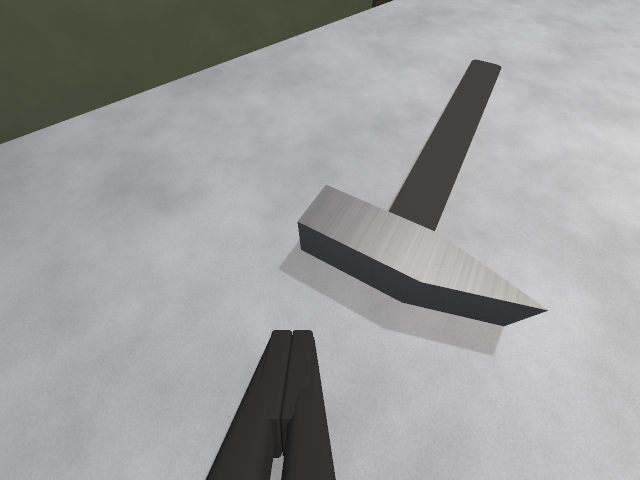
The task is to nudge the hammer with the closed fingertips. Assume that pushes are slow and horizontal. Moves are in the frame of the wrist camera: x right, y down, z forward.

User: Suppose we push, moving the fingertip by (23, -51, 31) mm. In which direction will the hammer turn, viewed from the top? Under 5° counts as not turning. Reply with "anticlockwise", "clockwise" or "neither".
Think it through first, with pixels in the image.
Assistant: The push goes from (293, 346) to (343, 223).
In the image, it goes mostly up.
The center of mass is at (396, 235). Projected to the push's height, it's at (394, 239).
The push's line passes left of the center of mass.
Pushing up, left of the center of mass, turns it clockwise.
Answer: clockwise

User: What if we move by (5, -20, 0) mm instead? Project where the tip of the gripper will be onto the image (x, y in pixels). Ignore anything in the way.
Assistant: (304, 296)
